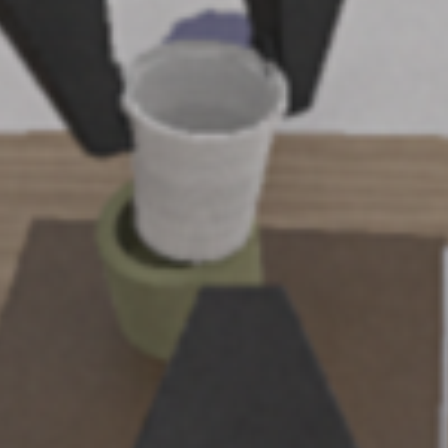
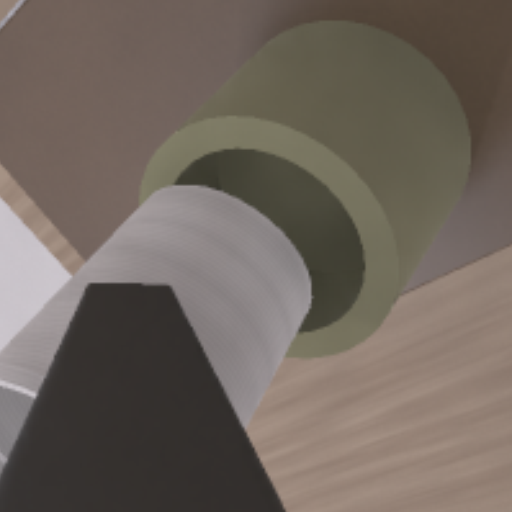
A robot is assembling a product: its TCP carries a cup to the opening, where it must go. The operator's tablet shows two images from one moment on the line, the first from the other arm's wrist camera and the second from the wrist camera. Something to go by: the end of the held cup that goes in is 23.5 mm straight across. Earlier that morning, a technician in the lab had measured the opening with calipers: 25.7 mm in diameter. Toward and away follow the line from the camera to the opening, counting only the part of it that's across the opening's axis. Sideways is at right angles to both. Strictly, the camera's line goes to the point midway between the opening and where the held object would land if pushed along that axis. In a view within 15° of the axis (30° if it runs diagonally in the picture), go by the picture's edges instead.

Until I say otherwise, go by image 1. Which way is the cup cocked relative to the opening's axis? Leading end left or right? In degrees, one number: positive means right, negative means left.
-10

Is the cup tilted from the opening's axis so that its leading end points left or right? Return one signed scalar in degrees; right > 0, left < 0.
-10

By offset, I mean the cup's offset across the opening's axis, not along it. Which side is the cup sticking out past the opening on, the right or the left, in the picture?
right

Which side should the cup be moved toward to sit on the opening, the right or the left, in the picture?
left

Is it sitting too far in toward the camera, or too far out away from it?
Too far in toward the camera

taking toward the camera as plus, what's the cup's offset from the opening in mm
+2.5 mm

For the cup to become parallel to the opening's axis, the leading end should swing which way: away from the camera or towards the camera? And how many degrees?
away, 3°

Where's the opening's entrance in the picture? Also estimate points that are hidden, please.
[175, 222]

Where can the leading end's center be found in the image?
[193, 220]

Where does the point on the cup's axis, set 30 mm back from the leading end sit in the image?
[202, 104]

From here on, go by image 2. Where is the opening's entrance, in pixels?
[261, 245]

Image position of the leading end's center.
[222, 262]

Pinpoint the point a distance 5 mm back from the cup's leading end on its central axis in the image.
[201, 290]

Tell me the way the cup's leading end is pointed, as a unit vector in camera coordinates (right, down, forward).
[0.53, -0.70, 0.47]

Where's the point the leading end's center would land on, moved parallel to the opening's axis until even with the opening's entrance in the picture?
[230, 251]

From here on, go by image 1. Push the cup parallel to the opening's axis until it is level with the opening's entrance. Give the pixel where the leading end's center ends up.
[195, 227]

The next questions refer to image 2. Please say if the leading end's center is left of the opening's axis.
yes

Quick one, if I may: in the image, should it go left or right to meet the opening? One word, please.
right
